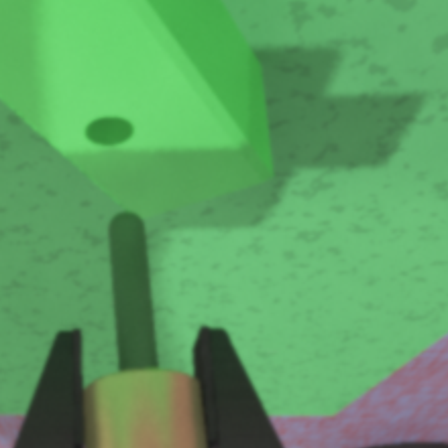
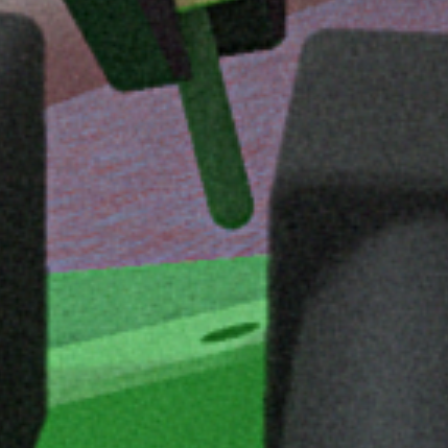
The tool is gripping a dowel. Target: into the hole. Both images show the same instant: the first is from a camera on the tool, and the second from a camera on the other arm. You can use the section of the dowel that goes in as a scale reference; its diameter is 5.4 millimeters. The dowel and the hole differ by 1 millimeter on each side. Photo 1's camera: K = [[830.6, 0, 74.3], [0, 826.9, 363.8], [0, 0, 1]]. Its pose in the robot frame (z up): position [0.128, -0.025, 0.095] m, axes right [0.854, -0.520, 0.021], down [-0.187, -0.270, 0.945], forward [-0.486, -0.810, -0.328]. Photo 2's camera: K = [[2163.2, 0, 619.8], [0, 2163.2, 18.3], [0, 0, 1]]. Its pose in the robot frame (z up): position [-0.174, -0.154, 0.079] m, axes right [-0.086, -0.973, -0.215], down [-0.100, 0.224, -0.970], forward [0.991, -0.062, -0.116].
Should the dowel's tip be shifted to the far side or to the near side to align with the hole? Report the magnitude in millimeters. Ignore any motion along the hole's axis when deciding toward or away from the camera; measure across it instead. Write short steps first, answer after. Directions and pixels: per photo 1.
Photo 1: tip at (125,214), hole at (109,131)
Photo 2: tip at (237,228), hole at (229,332)
Let g be the gap along the axis, d the offset away from photo 1's camera, and s the offset to the right in photo 1
s ≈ 1.8 mm
In photo 1 it looks 11.7 mm out along the axis: 0.82 g + 0.57 d = 11.7
In photo 2 it looks 3.7 mm across the axis (right is positive): 0.81 d + 0.58 s = 3.7
Solving: g = 12.0 mm, d = 3.3 mm
Final answer: 3.3 mm to the near side
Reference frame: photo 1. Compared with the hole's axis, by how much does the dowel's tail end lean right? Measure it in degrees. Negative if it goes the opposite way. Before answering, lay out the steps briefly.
Tip at (125,214)
30 mm back along its center line: (142,412)
If it were straight, that would be at (134,414)
The difference has a component of 7.9 px right
At about 7.61 px/mm, that's 7.9 / 7.61 = 1.0 mm
Its tail end leans asin(1.0 / 30) = 2° that way, so its tip points left
Final answer: 2
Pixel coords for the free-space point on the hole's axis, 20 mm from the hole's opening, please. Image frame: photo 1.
(114,255)
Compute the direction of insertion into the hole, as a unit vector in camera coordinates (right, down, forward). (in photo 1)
[-0.02, -0.94, 0.33]
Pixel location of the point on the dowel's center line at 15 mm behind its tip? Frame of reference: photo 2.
(206,105)
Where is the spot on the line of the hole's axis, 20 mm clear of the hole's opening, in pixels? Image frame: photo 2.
(189,170)
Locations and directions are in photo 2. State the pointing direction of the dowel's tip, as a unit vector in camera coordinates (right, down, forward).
[0.23, 0.97, 0.07]
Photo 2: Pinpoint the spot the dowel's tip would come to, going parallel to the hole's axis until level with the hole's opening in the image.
(260,325)
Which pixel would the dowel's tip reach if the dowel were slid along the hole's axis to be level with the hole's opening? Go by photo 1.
(122,143)
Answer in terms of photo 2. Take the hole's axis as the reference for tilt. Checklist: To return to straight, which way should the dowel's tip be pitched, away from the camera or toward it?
The tip should be pitched 3° away from the camera.
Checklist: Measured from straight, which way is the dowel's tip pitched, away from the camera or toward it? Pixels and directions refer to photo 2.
The tip is pitched 3° toward the camera.
